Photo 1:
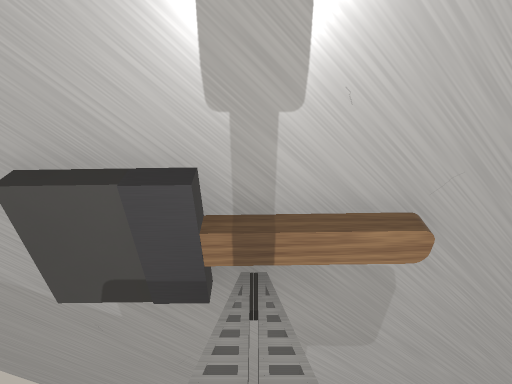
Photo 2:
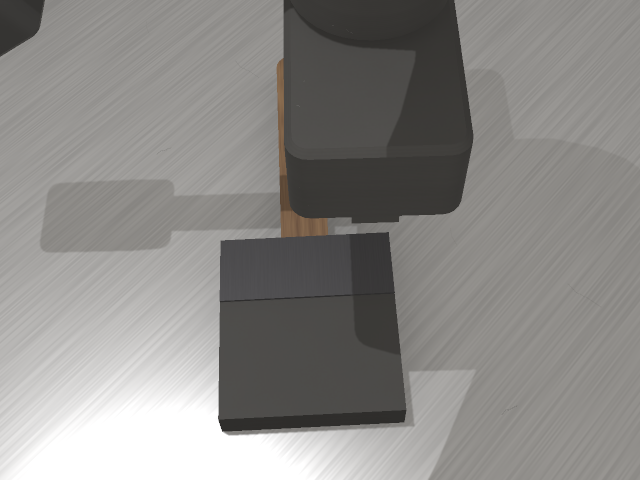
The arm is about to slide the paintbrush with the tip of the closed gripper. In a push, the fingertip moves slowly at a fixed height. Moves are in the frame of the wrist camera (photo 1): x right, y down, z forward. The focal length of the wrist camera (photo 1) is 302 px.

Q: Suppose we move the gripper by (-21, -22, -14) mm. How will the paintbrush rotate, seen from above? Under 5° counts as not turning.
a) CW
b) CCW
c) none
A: b

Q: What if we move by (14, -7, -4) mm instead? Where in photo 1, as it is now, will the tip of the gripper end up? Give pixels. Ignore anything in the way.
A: (285, 263)

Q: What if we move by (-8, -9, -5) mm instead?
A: (235, 260)

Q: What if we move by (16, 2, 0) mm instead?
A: (288, 282)

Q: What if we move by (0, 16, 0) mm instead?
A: (253, 312)
